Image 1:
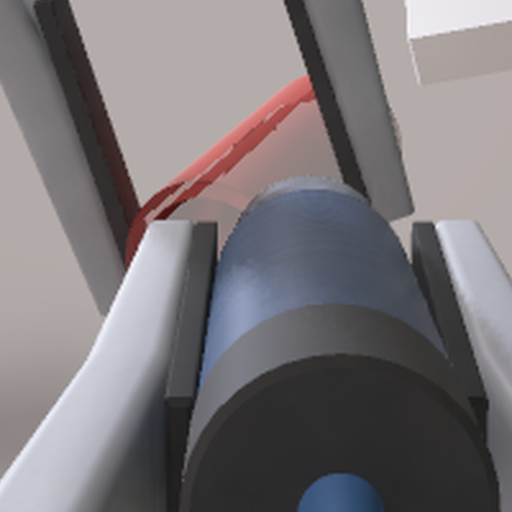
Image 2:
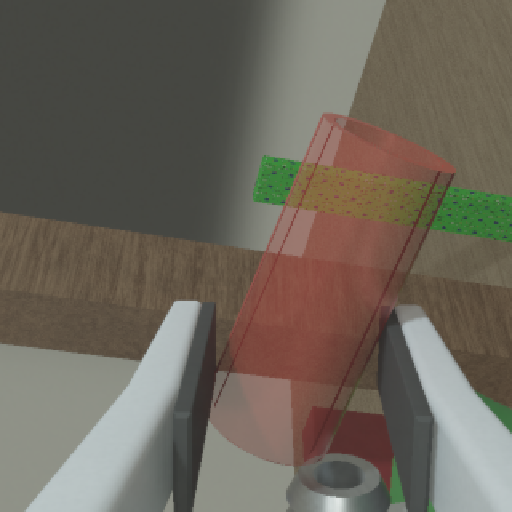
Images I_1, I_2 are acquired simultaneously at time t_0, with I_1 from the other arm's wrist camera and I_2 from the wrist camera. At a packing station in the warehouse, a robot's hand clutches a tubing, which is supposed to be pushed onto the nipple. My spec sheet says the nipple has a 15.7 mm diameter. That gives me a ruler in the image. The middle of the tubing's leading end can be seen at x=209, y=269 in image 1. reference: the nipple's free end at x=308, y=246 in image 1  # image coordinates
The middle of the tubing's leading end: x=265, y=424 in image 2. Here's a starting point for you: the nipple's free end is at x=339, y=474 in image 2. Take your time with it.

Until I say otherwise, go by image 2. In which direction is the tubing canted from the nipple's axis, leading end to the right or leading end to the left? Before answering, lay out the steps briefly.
Leading end at x=265, y=424
30 mm back along its center line: x=344, y=244
If it were straight, that would be at x=268, y=227
The difference has a component of 75.7 px to the right
At about 7.11 px/mm, that's 75.7 / 7.11 = 10.6 mm
Its tail end leans asin(10.6 / 30) = 21° that way, so its leading end points to the left
=> Left
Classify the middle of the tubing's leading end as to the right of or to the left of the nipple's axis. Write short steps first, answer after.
Leading end at x=265, y=424, nipple at x=339, y=474
Gap along the axis ≈ 7.5 mm
Pushed straight on, it lands at x=264, y=470
Its miss has a component of 75.0 px to the left
Scale that way ≈ 6.71 px/mm
Offset = 75.0 / 6.71 = 11.2 mm
=> Left
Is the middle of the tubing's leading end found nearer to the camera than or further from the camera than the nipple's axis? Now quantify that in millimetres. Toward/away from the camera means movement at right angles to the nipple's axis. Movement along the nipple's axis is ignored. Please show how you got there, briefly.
Image 2: leading end at x=265, y=424, nipple at x=339, y=474
Image 1: leading end at x=209, y=269, nipple at x=308, y=246
Let g be the gap along the axis, d the offset away from image 2's camera, and s the offset to the right in image 2
s ≈ -11.2 mm
In image 2 it looks 6.4 mm out along the axis: 0.86 g + 0.5 d + 0.02 s = 6.4
In image 1 it looks -1.2 mm out along the axis: 0.24 g - 0.94 d + 0.23 s = -1.2
Solving: g = 7.4 mm, d = 0.4 mm
=> Further, 0.4 mm
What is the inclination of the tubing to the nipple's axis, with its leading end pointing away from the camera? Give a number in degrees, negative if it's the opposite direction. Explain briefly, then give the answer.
If it were straight, the tubing would be seen about 63° from end-on
It's seen about 62° from end-on
Its tail end leans 63 - 62 = 1° nearer to the camera, so its leading end points further from the camera
=> 1
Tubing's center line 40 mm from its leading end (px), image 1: x=319, y=155
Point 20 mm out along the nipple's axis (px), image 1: x=303, y=204
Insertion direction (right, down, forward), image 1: [0.01, 0.08, -1.00]
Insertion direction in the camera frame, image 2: [-0.02, 0.98, 0.20]
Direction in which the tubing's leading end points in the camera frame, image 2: [-0.37, 0.90, 0.22]
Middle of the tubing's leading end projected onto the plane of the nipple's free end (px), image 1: x=206, y=288
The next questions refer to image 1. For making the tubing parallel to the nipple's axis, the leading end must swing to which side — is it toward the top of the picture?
Yes
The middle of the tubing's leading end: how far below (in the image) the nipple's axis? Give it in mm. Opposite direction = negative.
4.3
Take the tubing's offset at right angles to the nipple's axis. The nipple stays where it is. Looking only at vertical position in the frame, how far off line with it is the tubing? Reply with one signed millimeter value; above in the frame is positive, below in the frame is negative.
-4.3 mm
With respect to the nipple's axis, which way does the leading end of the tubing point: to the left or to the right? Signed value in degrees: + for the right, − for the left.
-19
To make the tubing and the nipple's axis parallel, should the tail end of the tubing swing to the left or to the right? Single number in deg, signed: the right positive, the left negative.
-19
